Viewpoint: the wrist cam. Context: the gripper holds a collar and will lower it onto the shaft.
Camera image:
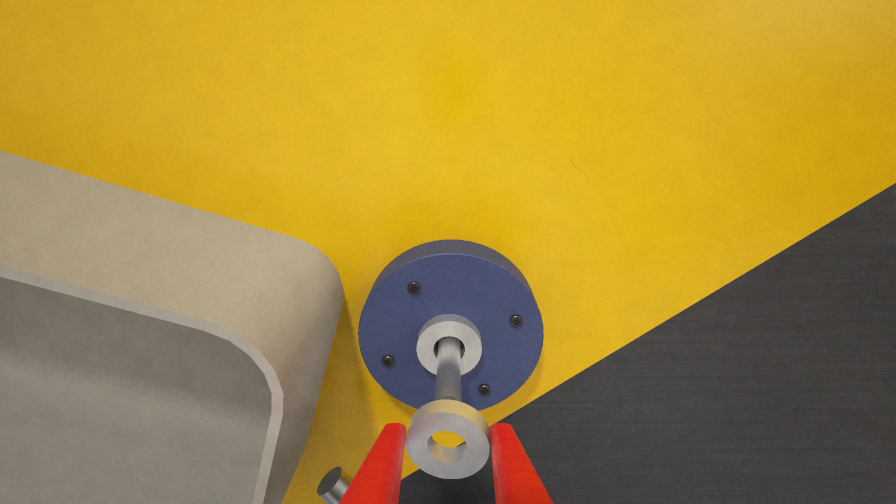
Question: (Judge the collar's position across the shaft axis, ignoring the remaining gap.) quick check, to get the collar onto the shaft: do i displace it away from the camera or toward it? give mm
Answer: toward the camera, 4.8 mm

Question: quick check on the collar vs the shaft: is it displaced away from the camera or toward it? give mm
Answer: away from the camera, 4.8 mm

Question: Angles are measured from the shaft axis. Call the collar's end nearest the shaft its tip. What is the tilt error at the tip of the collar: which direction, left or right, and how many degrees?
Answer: Right, 6°

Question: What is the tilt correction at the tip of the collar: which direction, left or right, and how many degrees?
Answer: Left, 6°

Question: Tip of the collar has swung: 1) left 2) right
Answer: 2
